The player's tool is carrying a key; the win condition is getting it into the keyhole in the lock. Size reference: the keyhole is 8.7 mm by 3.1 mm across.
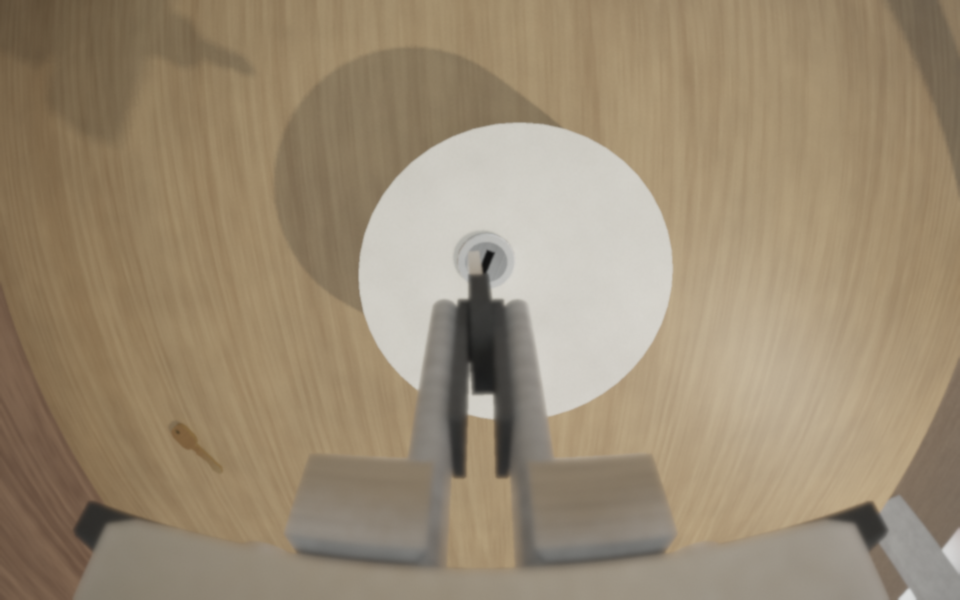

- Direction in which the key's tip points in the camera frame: [-0.05, -0.51, 0.86]
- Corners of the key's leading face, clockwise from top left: (467, 257), (478, 257), (478, 266), (467, 266)
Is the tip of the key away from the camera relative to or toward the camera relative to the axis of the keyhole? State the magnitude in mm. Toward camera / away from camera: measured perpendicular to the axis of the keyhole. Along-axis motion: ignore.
Toward, 12 mm
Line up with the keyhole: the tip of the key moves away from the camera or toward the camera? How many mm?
Away, 12 mm
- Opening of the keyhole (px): (486, 262)
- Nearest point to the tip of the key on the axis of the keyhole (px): (487, 305)
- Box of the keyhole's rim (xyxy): [477, 249, 495, 275]
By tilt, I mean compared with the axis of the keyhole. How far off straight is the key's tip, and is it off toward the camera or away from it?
7°, toward the camera
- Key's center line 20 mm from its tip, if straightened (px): (471, 291)
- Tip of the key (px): (473, 261)
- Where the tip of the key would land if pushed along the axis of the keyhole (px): (475, 228)
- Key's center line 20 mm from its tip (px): (476, 302)
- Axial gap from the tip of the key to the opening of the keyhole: 37 mm
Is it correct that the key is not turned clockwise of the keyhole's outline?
Yes
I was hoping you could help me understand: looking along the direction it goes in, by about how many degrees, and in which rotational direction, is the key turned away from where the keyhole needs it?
21° counterclockwise
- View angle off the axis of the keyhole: 17 degrees
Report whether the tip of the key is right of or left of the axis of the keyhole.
Left
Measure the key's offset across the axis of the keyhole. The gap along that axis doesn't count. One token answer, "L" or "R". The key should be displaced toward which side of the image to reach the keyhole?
R
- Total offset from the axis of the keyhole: 12 mm
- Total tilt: 8 degrees
